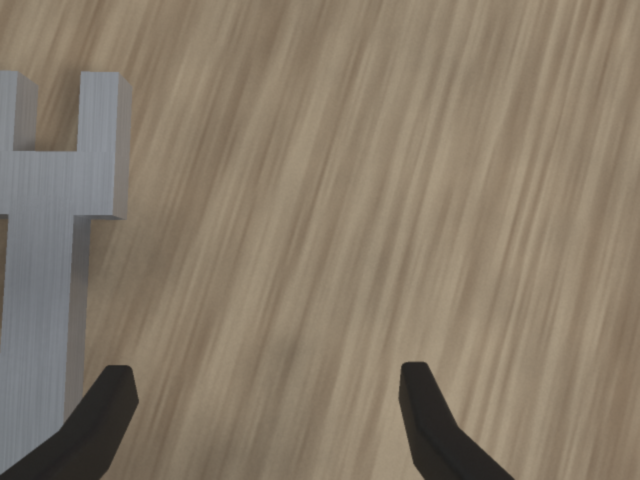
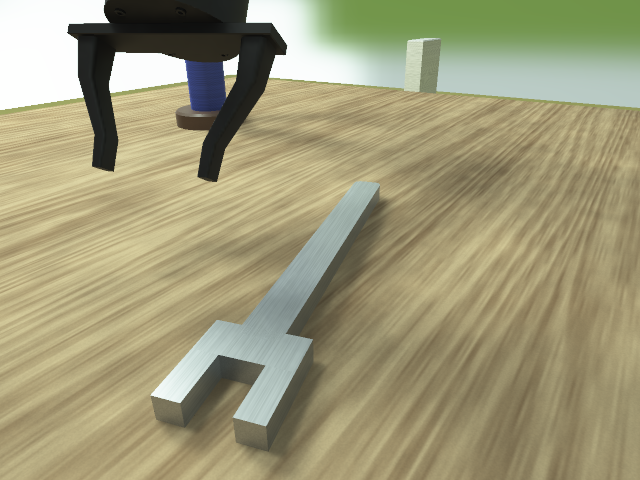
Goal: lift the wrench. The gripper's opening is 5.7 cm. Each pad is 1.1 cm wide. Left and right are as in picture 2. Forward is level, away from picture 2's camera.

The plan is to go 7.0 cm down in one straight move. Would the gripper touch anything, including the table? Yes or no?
Yes
